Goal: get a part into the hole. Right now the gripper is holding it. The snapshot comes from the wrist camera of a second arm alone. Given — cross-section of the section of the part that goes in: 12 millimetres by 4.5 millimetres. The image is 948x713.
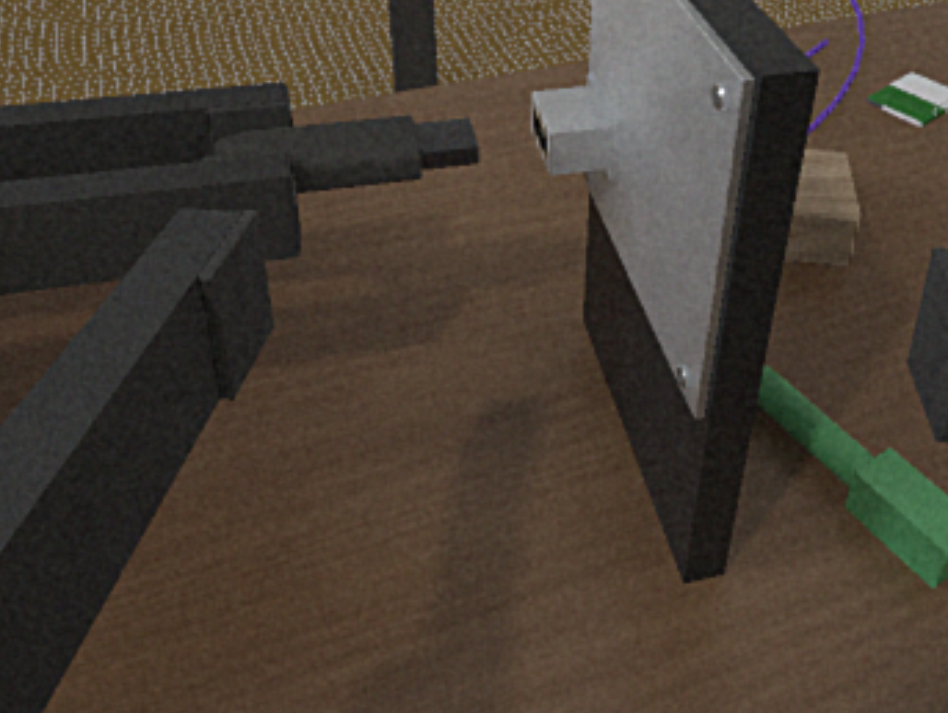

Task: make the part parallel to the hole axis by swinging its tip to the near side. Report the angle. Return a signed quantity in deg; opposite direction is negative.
0
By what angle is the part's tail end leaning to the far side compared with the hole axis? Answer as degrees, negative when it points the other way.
0
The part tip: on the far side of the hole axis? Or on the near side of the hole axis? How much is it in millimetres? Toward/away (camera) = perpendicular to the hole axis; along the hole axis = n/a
Unclear from this view: somewhere between 10 mm to the near side and 3 mm to the far side. A closer look or another angle would help.
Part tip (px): [474, 140]
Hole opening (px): [540, 132]
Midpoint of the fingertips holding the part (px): [294, 165]
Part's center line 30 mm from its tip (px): [328, 155]
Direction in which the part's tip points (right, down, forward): [0.96, -0.11, 0.24]
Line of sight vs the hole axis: 79°
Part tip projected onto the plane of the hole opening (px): [540, 133]
